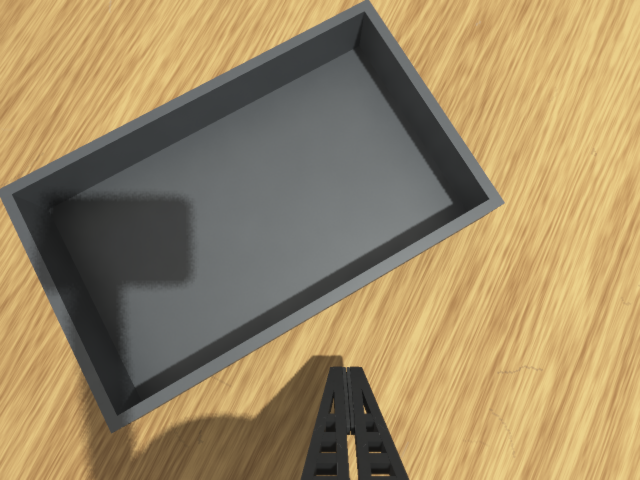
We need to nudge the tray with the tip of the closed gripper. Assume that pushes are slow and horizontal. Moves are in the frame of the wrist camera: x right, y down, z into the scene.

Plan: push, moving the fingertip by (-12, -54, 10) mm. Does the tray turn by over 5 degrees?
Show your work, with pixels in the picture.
The push goes from (345, 371) to (312, 216).
In the picture, it goes mostly up.
The center of mass is at (257, 208). Projected to the push's height, it's at (254, 202).
The push's line passes right of the center of mass.
Pushing up, right of the center of mass, turns it counterclockwise.
Answer: Yes

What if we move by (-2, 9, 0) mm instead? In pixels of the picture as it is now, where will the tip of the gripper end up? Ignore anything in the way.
(341, 395)
